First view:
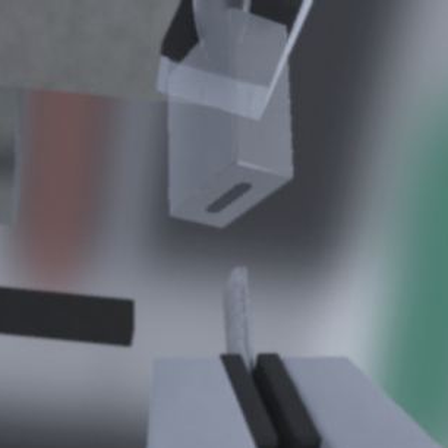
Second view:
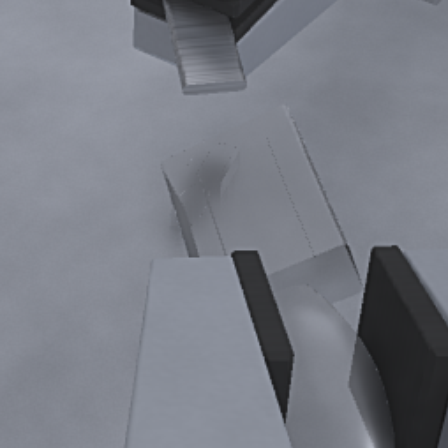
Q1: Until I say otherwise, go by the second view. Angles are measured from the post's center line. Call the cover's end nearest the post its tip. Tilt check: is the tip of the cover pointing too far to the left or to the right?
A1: left
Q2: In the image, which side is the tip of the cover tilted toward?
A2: Left
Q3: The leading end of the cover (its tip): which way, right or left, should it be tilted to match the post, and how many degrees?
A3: Right, 4°
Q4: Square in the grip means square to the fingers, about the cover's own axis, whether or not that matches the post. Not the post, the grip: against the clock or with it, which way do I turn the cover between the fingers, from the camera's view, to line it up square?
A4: with
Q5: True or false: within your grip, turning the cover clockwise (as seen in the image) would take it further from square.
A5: False
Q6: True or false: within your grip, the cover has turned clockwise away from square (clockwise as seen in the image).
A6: False
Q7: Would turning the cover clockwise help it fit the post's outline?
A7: Yes.
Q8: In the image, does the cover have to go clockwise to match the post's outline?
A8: Yes.
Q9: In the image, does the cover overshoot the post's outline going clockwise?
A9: No.
